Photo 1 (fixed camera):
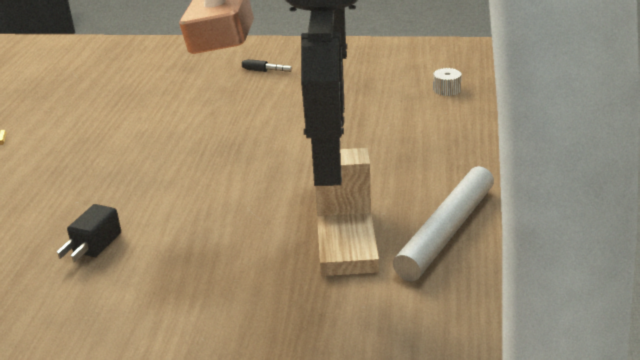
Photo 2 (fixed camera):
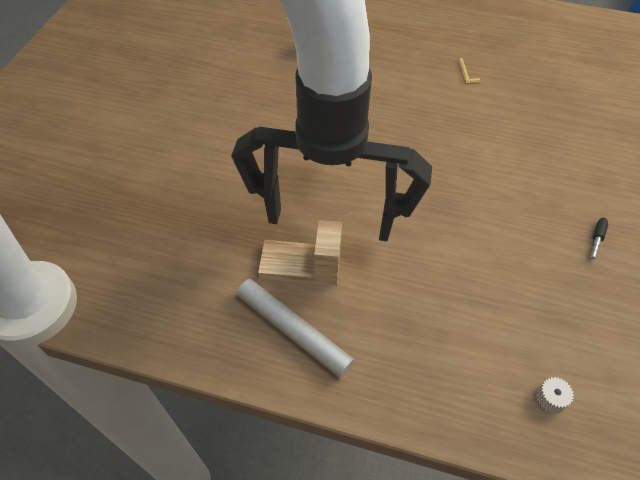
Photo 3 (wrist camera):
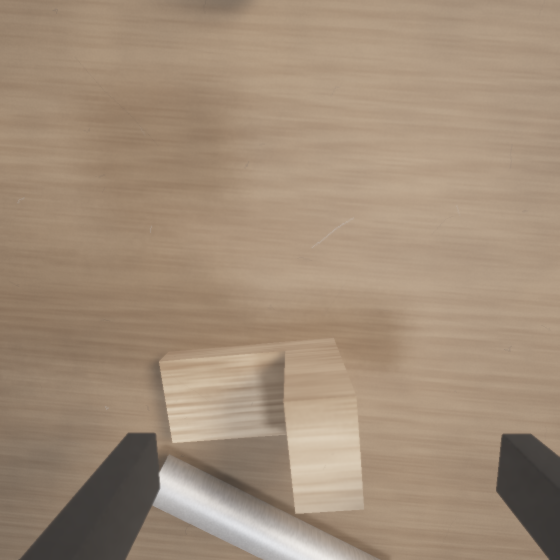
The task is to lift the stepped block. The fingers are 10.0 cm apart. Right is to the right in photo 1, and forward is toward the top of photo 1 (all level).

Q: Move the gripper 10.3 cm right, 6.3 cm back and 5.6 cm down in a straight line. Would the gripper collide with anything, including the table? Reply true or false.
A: true
